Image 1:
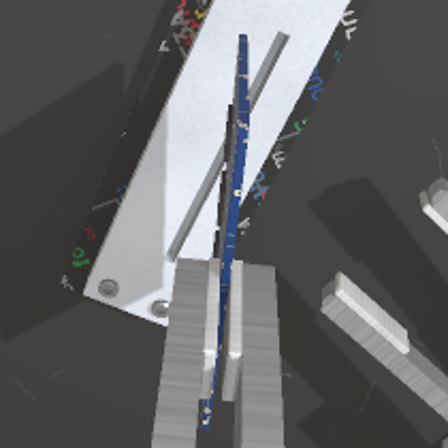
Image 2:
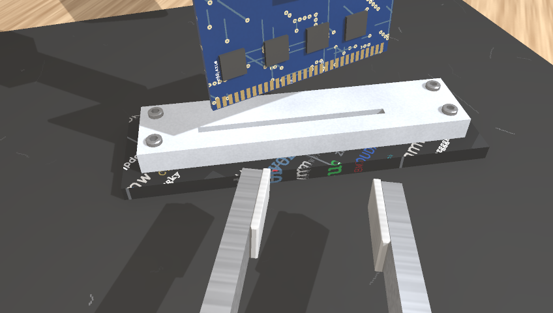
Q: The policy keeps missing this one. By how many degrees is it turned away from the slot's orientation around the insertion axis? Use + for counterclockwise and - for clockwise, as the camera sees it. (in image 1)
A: 19.1°
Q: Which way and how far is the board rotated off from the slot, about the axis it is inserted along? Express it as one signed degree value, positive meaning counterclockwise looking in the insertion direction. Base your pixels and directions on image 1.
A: +19.1°
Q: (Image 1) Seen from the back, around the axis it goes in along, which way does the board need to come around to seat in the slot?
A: Clockwise
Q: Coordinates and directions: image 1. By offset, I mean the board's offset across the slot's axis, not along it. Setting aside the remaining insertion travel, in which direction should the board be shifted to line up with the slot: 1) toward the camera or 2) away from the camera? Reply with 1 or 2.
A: 2
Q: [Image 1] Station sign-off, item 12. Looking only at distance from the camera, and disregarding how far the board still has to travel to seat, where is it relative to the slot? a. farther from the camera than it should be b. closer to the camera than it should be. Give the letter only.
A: b
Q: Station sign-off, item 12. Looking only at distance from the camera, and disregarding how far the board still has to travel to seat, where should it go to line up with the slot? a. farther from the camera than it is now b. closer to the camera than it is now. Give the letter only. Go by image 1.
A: a
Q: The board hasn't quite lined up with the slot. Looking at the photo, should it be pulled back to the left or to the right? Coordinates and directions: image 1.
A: It should be pulled back to the left.
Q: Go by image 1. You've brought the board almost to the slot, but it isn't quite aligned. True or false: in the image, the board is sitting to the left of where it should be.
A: False
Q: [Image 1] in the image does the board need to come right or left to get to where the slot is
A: left
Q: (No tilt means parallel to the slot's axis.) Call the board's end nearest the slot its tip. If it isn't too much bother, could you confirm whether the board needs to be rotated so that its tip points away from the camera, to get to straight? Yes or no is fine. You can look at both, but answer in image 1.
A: Yes
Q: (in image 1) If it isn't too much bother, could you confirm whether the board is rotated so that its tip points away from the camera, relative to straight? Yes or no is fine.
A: No
